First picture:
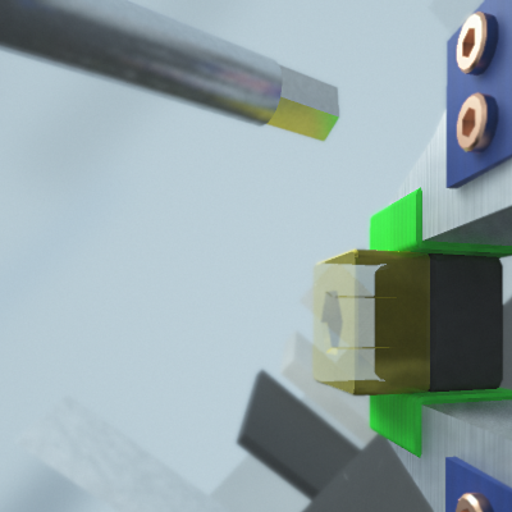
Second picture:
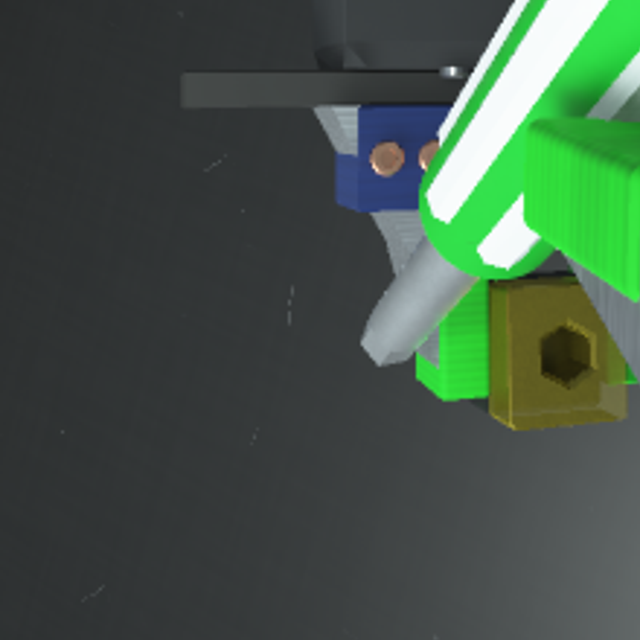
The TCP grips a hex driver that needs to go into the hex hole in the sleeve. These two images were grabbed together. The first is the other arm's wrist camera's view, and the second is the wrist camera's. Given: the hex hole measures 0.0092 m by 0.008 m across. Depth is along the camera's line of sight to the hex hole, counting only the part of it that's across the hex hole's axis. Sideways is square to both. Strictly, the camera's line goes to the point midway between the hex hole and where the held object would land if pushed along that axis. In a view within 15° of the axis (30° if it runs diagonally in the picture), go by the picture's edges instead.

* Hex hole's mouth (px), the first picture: (331, 322)
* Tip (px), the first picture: (325, 114)
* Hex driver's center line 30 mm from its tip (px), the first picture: (97, 35)
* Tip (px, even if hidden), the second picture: (387, 339)
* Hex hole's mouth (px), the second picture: (568, 353)
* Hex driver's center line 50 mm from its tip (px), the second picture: (470, 233)
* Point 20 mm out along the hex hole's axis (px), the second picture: (618, 372)
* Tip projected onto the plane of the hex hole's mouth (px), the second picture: (384, 337)
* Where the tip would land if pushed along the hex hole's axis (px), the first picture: (341, 116)

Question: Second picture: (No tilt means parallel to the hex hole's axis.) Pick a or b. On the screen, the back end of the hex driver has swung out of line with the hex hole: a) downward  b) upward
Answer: b

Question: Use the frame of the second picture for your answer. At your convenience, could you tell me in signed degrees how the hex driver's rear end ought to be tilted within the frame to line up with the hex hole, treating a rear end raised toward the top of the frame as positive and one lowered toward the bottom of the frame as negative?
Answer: -18°

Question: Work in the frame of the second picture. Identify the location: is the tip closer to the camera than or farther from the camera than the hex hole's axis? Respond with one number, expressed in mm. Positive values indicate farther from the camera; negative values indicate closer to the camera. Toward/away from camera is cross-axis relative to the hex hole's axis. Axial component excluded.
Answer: -28.9

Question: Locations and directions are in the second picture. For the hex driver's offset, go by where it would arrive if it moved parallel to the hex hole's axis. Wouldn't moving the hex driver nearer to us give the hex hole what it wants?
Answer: No

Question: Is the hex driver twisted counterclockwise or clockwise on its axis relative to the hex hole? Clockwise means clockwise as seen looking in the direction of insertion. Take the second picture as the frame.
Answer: Clockwise
